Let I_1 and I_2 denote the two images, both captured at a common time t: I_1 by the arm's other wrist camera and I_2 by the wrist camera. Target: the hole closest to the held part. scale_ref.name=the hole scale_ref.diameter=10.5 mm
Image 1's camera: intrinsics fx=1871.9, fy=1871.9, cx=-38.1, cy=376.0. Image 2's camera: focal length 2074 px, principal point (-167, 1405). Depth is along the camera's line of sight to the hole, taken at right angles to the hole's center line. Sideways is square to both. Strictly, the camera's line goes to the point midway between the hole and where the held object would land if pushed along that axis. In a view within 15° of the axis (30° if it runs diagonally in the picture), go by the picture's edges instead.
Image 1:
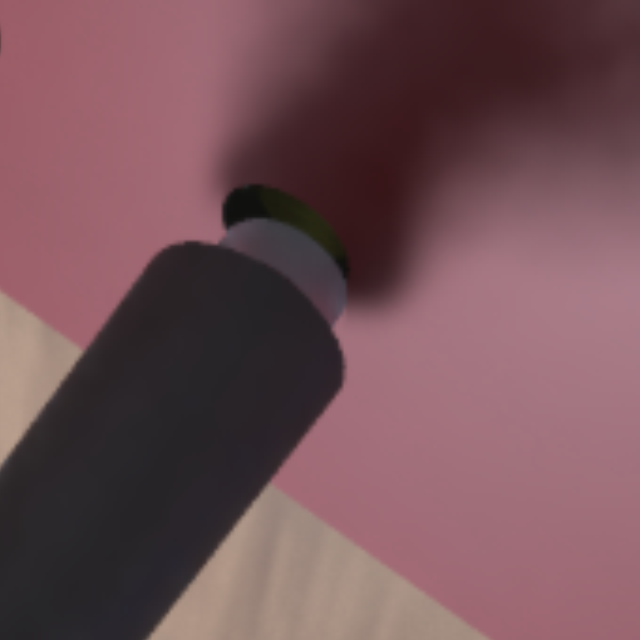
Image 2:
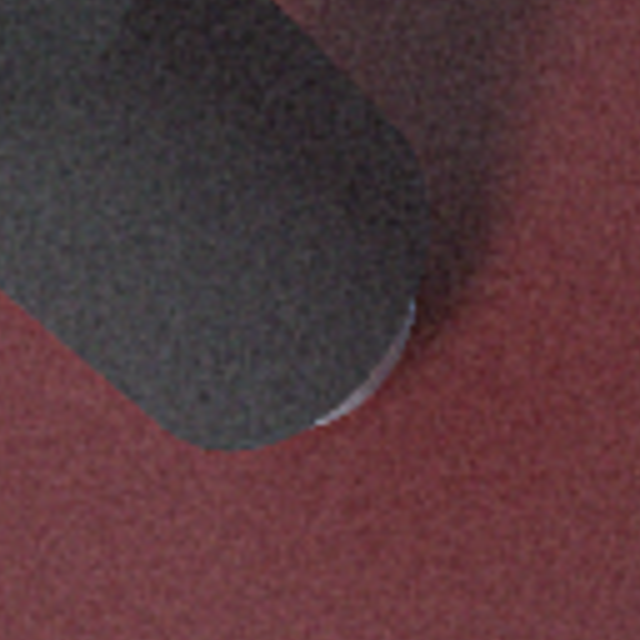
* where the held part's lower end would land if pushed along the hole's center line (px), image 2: (330, 334)
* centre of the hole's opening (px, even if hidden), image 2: (316, 307)

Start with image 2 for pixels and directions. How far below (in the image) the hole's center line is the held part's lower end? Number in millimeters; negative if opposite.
0.5
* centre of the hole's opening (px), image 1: (284, 242)
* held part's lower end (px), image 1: (286, 269)
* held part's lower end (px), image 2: (323, 328)
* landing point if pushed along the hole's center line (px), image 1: (293, 261)
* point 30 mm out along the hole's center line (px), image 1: (43, 533)
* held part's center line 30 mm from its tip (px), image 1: (60, 570)

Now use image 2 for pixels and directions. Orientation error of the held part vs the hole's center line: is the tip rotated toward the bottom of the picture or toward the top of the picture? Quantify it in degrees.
down, 2 degrees

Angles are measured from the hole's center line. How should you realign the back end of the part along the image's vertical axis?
Tilt it down

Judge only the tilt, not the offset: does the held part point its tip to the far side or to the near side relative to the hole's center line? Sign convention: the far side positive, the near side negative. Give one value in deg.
1

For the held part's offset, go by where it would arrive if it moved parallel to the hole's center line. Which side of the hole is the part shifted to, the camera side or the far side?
The camera side, 1.8 mm.

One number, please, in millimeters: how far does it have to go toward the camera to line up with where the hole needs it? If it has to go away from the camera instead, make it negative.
-1.8 mm
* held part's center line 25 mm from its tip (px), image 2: (72, 93)
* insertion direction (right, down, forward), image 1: [0.61, -0.68, 0.42]
